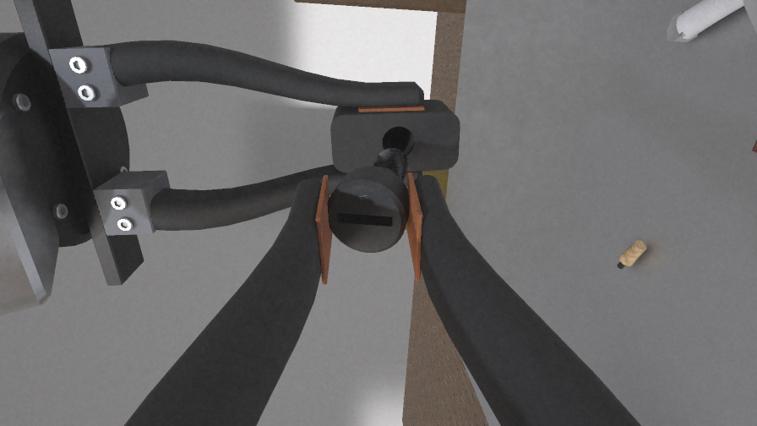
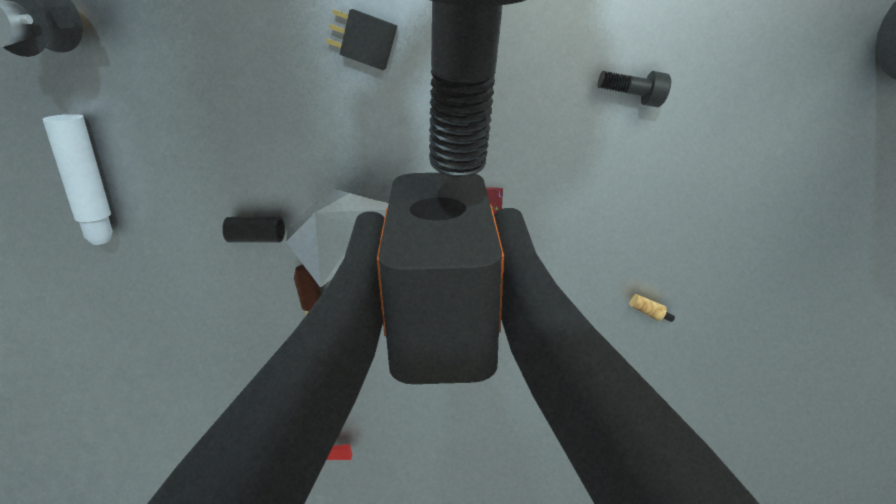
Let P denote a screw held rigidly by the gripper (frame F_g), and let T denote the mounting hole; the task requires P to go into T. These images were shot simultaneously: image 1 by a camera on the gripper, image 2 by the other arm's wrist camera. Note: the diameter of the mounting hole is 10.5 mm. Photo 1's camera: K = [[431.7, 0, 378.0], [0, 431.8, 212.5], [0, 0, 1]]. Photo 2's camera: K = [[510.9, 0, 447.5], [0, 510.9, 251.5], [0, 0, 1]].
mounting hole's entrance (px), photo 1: (398, 142)
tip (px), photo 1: (392, 162)
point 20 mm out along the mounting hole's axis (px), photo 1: (403, 161)
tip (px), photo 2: (457, 162)
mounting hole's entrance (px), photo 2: (438, 208)
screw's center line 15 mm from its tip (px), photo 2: (462, 76)
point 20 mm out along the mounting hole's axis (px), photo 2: (434, 96)
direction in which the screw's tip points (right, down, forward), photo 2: [-0.04, 0.74, 0.67]
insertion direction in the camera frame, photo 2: [0.02, 0.88, 0.48]
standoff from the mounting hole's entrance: 9.5 mm
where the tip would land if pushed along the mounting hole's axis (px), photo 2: (458, 213)
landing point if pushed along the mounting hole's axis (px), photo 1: (390, 153)

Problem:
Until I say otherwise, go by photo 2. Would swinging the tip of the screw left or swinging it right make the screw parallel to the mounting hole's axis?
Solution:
right

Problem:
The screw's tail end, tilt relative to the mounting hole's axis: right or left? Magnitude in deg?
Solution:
3.1° right

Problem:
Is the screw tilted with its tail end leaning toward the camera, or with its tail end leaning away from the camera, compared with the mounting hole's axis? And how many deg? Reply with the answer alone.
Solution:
13.7° toward

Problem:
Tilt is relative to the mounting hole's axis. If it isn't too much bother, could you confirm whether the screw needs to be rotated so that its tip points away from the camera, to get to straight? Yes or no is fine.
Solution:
No

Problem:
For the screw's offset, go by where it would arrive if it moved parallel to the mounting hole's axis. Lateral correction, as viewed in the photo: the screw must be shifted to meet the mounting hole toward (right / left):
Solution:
Left

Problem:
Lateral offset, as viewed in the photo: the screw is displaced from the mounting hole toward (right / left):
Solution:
Right

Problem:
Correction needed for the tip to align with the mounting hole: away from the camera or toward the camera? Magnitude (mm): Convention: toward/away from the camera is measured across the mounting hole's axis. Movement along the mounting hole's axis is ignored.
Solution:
2.4 mm away
